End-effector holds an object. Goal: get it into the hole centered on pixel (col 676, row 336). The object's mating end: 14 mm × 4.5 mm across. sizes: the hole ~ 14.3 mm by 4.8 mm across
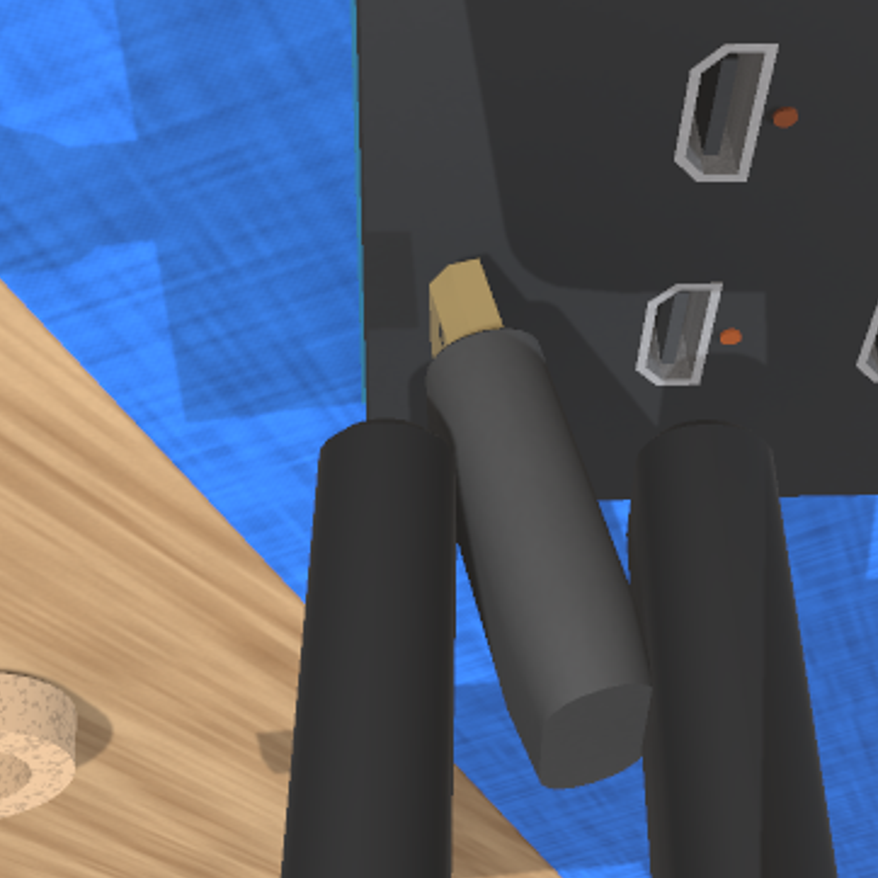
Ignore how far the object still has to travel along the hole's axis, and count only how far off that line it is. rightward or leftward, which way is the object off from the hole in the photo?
leftward

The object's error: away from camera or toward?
Toward the camera.

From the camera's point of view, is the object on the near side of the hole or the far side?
The near side.

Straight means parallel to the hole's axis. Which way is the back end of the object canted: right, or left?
It's canted right.

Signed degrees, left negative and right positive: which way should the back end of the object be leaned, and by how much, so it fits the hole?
-13°

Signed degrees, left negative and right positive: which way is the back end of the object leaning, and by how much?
+13°

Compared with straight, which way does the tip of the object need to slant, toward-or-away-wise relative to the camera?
Away from the camera
